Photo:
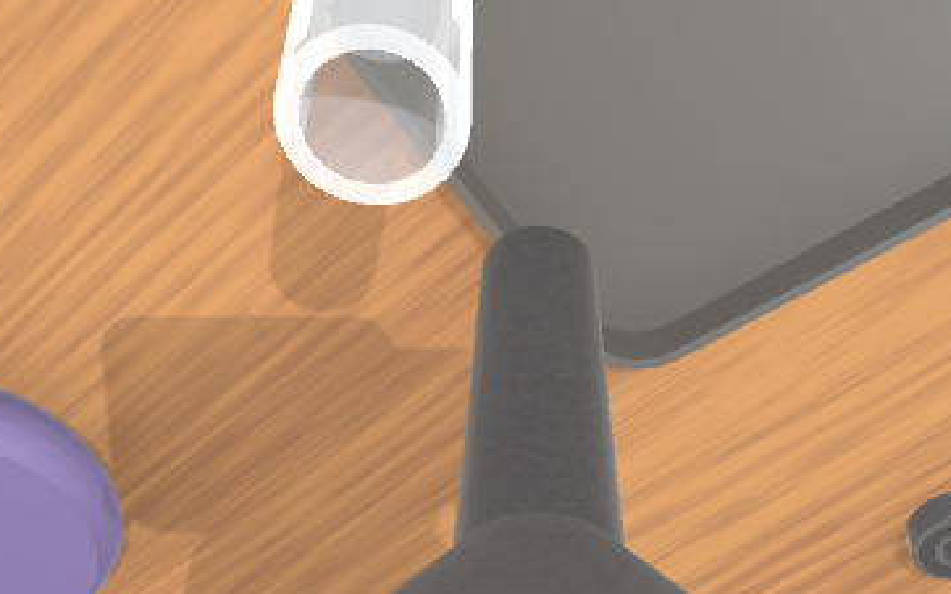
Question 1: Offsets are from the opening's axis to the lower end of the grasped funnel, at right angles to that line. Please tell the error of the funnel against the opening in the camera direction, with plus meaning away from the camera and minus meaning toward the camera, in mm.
+1.0 mm

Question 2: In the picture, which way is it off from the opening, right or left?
right

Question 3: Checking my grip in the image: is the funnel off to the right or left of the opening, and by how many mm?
Right, 16.2 mm

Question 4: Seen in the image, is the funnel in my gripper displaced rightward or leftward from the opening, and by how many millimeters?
Rightward, 16.2 mm
